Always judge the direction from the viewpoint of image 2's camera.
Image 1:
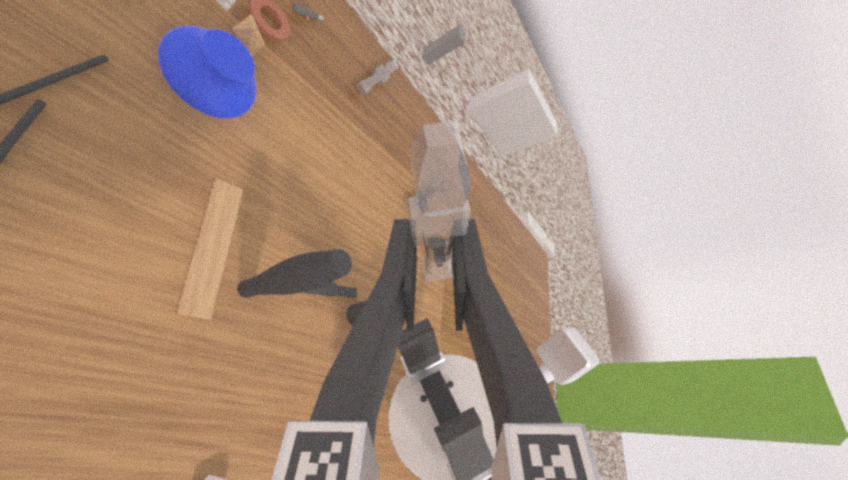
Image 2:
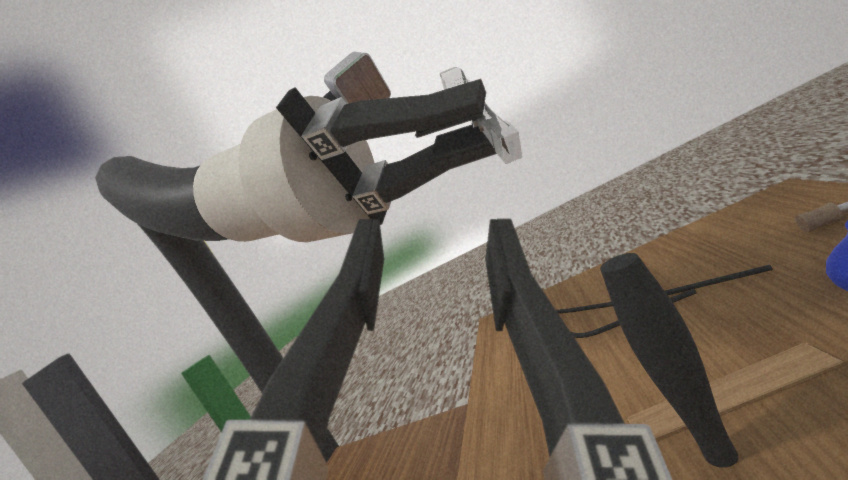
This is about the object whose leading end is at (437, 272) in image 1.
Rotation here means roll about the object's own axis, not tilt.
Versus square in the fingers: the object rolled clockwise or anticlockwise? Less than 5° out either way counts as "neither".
Clockwise
